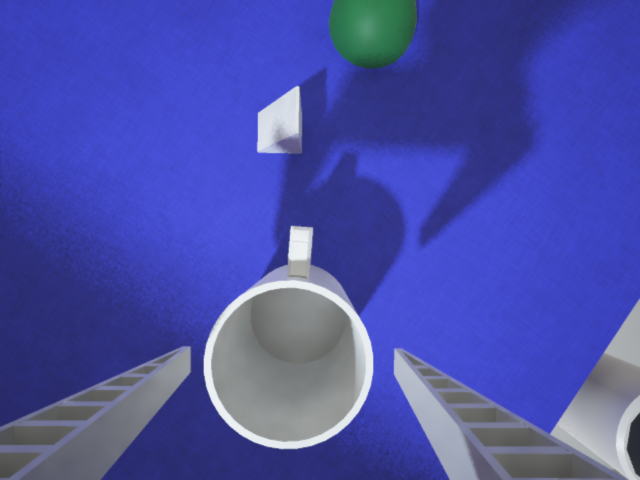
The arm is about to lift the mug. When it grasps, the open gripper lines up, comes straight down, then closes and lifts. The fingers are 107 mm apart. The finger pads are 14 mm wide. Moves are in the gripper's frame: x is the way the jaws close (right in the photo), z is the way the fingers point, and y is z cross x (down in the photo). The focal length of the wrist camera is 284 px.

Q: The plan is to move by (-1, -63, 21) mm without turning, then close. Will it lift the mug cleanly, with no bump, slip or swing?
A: Yes

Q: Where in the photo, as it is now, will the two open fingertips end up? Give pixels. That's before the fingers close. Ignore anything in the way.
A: (205, 238) and (384, 241)

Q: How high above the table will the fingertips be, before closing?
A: 64 mm

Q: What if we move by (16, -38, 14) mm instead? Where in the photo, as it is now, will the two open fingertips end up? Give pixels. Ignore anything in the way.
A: (229, 282) and (415, 284)

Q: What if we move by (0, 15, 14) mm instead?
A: (200, 375) and (386, 376)

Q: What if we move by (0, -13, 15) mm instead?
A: (201, 325) and (387, 327)

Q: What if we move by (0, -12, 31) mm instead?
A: (211, 319) and (381, 321)

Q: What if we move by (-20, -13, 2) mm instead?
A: (154, 332) and (356, 334)

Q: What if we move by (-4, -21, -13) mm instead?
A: (170, 327) and (394, 330)

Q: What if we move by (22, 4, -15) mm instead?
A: (224, 380) and (448, 382)
